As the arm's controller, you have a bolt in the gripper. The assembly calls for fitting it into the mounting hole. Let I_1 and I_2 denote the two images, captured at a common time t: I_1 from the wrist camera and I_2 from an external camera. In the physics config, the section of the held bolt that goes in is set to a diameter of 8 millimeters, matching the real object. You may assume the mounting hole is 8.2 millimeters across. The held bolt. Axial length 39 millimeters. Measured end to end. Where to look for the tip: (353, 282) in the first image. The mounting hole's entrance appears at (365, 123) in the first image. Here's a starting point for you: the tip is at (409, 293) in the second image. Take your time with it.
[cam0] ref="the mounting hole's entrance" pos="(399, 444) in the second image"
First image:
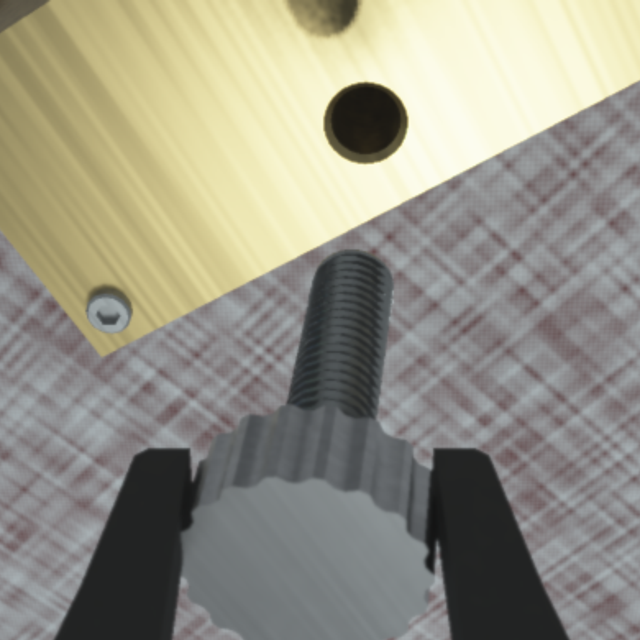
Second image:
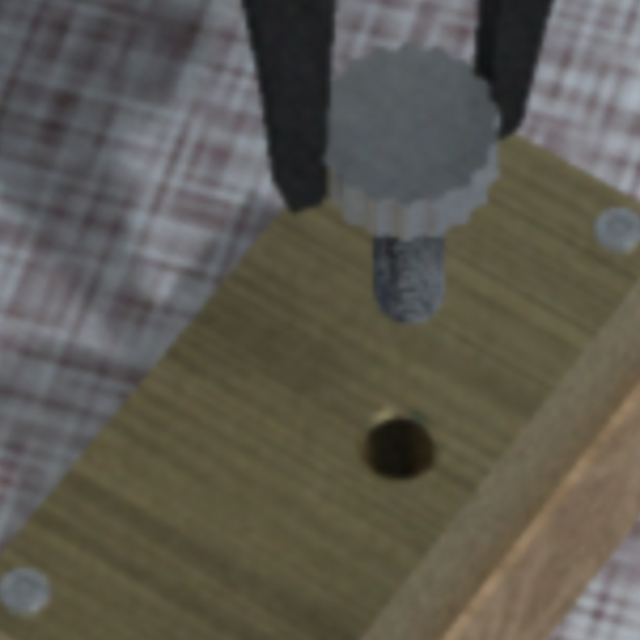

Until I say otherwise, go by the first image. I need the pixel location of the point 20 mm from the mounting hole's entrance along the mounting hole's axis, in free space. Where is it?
(362, 197)

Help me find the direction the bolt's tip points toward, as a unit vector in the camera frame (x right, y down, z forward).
[0.12, -0.67, 0.73]

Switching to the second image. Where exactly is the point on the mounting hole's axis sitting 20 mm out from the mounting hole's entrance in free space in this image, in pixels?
(403, 351)

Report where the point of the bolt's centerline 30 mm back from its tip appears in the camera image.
(407, 163)

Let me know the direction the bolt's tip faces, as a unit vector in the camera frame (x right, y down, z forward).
[0.06, 0.39, 0.92]

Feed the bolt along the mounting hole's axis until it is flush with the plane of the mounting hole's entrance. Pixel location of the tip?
(401, 458)

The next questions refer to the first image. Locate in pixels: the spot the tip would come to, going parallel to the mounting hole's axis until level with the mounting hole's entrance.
(360, 138)

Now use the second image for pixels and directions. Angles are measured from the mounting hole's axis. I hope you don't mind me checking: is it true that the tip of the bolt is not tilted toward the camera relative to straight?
Yes

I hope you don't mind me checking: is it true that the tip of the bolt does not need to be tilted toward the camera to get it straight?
No

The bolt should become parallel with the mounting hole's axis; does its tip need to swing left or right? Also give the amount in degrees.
left, 2 degrees

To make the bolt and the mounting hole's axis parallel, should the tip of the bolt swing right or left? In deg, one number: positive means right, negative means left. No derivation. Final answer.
-2

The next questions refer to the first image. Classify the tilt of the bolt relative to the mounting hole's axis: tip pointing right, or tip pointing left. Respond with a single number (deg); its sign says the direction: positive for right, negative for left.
4

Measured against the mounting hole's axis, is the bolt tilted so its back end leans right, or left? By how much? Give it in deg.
left, 4 degrees
